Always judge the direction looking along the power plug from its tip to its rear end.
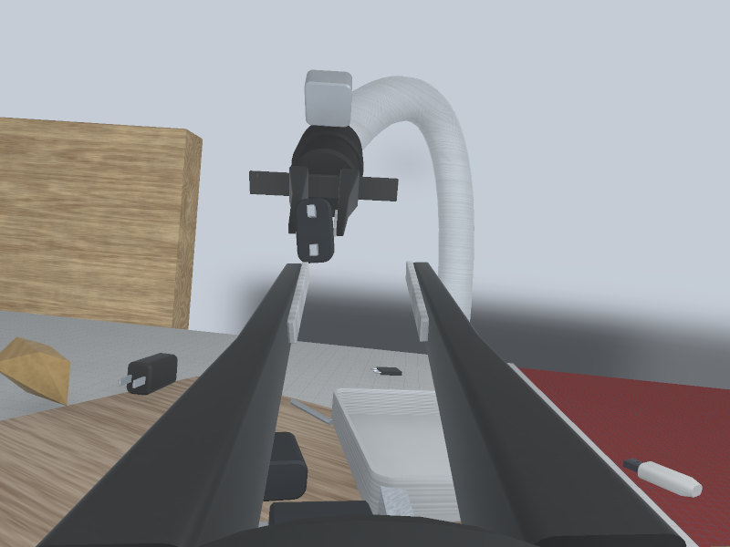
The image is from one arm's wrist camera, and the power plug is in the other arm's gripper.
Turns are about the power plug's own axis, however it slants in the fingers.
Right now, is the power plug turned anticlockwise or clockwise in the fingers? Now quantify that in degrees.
Anticlockwise, 5.9 deg
